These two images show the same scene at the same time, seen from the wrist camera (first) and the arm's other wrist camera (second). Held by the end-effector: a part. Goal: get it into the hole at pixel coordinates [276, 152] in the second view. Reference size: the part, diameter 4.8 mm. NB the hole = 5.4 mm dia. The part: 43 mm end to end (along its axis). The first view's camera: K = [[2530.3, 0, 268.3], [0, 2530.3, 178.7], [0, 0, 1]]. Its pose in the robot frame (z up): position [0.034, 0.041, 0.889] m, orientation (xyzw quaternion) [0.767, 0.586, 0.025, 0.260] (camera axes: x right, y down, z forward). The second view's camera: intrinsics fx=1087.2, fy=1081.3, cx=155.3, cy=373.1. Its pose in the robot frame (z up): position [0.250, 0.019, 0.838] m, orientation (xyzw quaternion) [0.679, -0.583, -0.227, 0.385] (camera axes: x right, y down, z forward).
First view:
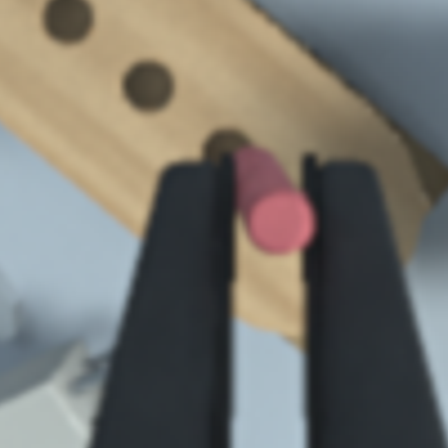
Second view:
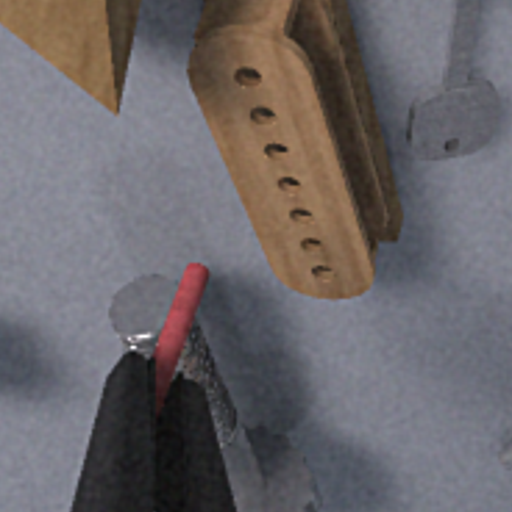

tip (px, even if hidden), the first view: [253, 173]
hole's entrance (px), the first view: [147, 86]
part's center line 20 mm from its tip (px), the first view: [263, 193]
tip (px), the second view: [198, 268]
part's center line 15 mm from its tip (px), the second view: [174, 334]
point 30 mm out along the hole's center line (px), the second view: [242, 266]
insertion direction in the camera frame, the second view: [0.28, -0.85, 0.45]
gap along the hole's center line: 39.0 mm
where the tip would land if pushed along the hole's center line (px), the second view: [248, 116]
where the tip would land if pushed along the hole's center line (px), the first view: [249, 132]

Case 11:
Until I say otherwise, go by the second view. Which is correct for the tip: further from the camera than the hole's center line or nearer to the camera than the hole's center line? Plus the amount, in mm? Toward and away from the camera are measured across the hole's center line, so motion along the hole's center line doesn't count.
8.2 mm nearer

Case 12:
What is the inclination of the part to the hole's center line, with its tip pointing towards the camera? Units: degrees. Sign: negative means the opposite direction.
1

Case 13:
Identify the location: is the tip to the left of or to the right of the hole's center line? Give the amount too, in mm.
7.9 mm left

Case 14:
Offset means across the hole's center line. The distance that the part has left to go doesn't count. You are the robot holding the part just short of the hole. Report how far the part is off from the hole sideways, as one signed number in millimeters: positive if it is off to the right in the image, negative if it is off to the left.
-7.9 mm

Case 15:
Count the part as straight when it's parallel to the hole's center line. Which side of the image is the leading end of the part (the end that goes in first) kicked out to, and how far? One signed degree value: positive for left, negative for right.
-2°

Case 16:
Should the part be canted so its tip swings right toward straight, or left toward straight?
Left
